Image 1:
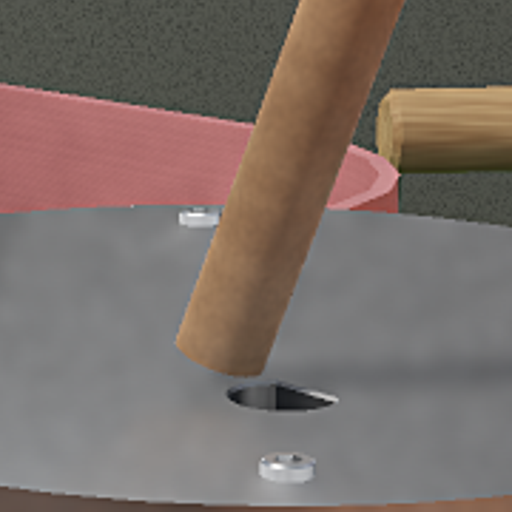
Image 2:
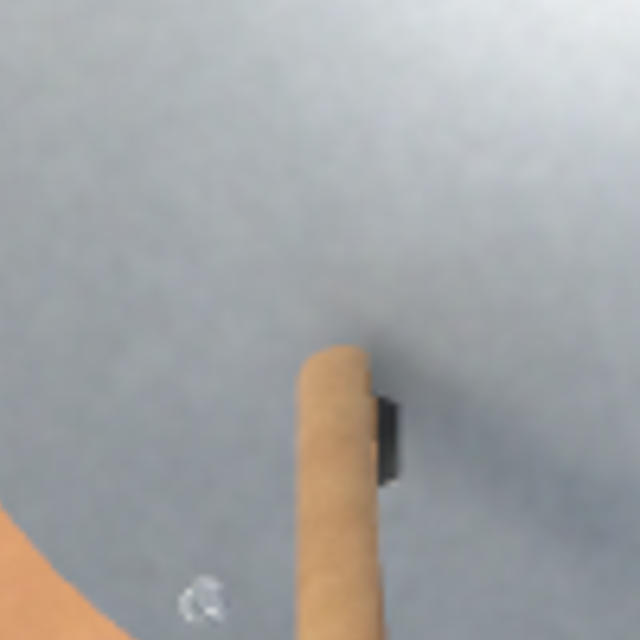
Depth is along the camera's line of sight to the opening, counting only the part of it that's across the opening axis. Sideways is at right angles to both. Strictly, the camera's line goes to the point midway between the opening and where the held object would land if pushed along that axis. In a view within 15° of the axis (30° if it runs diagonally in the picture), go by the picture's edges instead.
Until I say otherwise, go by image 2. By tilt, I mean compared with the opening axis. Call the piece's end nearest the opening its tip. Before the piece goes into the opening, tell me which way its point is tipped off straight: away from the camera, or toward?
Toward

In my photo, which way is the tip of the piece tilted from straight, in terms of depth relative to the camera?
Toward the camera

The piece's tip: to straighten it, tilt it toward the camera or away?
Away, by 12°.

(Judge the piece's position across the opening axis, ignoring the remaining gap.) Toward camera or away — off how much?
5.2 mm toward the camera.

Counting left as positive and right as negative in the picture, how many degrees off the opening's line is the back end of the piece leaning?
-14°

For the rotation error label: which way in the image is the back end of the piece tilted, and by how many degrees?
Right, 14°

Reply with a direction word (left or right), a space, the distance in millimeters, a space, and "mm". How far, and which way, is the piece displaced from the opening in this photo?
left 3.5 mm

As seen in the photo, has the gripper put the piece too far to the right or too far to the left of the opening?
It has put it too far to the left.

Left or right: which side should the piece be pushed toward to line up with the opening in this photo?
right
